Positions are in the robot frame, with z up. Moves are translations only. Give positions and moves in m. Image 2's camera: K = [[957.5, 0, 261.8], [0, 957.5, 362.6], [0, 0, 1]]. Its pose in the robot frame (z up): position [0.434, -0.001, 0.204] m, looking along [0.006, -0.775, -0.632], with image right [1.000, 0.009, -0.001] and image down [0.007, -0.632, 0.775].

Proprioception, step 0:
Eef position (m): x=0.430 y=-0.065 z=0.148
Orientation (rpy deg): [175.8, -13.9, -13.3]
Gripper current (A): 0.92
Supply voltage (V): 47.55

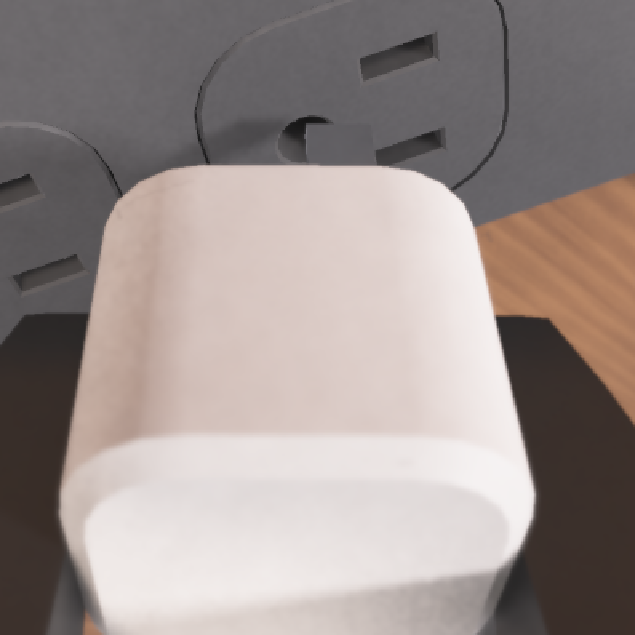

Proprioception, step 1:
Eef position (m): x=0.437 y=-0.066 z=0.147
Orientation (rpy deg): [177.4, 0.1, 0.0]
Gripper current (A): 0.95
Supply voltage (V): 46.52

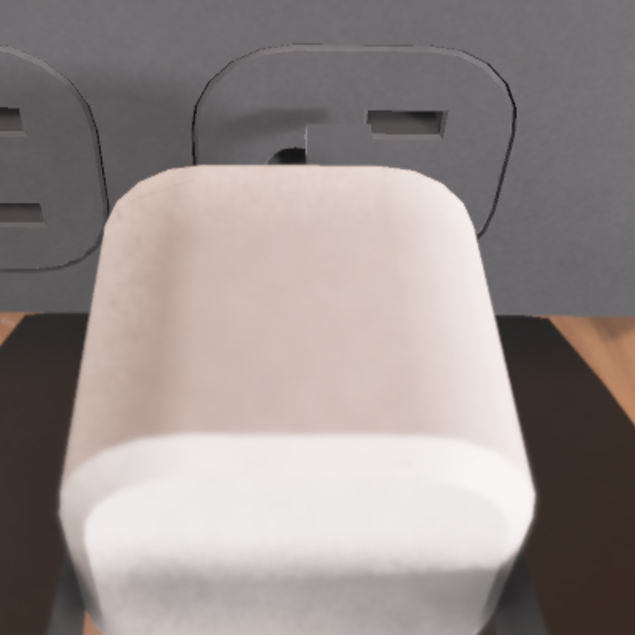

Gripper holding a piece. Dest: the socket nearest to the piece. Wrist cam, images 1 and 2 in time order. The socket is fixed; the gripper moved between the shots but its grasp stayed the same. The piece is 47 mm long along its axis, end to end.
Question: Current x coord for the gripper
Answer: 0.437
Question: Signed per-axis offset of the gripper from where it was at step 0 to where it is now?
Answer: x=0.007 y=-0.001 z=-0.001
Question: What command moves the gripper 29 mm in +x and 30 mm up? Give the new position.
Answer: x=0.466 y=-0.066 z=0.177
